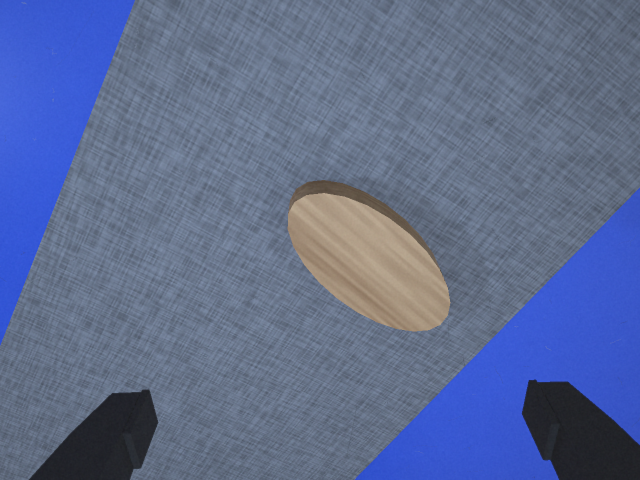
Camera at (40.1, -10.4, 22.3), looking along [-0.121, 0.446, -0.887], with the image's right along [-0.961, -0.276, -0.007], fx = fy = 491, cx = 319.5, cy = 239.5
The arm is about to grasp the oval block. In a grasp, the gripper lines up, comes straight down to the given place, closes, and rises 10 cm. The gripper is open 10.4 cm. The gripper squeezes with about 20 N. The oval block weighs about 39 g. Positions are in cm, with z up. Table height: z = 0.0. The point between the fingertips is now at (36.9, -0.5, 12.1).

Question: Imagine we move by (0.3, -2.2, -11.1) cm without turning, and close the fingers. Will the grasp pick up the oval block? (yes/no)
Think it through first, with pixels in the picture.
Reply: Open fingertips: (227, 189) and (452, 181)
Their height above the table: 1.0 cm
Way in: clear.
The fingers overlap it by 0.7 cm from their tips.
They only catch its edge, so the first finger pushes it aside.
Answer: no

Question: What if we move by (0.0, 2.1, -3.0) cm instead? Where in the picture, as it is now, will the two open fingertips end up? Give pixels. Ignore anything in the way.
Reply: (173, 382) and (466, 374)

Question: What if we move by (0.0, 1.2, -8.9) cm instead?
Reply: (211, 275) and (440, 268)

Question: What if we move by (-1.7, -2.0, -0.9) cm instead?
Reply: (231, 344) and (601, 334)

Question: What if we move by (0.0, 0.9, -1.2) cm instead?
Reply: (162, 395) and (497, 387)
